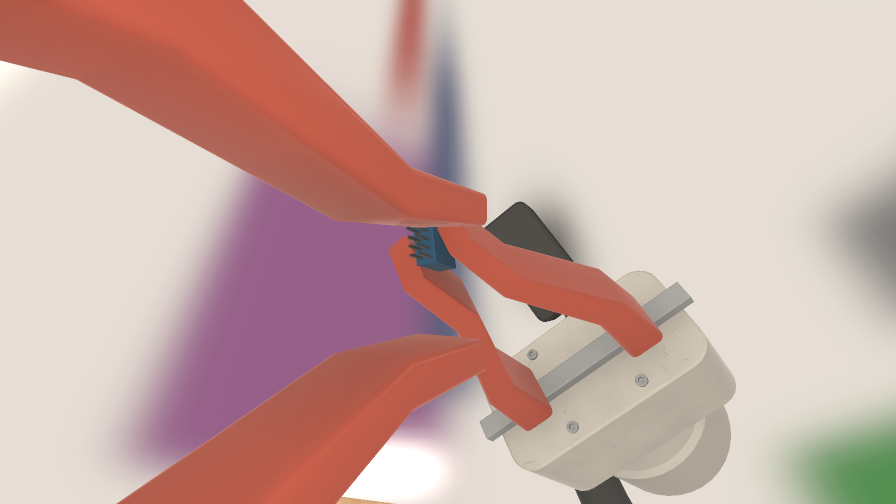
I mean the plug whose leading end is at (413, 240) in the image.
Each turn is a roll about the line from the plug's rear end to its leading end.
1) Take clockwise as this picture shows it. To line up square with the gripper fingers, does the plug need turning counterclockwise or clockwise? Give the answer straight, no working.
counterclockwise
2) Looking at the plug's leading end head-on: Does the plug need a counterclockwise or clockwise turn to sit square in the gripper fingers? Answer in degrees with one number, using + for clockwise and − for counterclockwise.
-27
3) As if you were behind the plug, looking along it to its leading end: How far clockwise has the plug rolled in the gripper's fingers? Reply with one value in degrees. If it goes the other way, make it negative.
-27
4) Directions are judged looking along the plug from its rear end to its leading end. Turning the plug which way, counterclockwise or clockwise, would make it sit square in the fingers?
clockwise
